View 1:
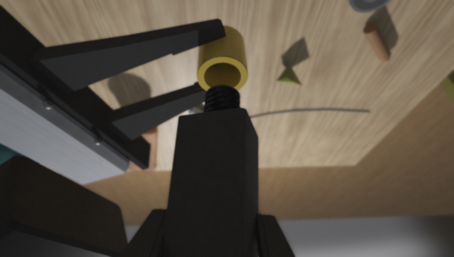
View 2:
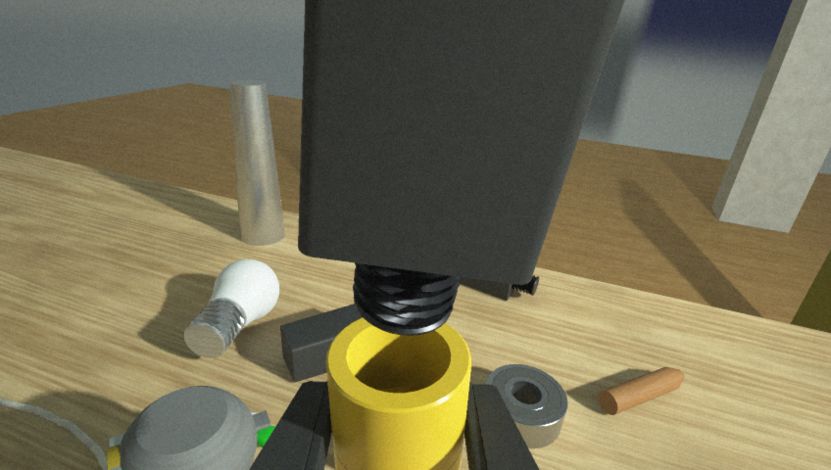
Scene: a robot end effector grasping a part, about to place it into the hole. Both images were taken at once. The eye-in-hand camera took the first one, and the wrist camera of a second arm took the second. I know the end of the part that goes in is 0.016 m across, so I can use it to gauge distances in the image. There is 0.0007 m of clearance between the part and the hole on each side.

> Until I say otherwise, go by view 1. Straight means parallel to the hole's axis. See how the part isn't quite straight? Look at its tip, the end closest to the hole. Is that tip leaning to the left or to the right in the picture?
Right

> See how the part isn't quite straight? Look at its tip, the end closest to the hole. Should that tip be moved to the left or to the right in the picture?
Left

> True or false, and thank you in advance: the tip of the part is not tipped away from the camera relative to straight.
True

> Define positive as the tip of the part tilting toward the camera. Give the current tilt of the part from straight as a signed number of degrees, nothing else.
9
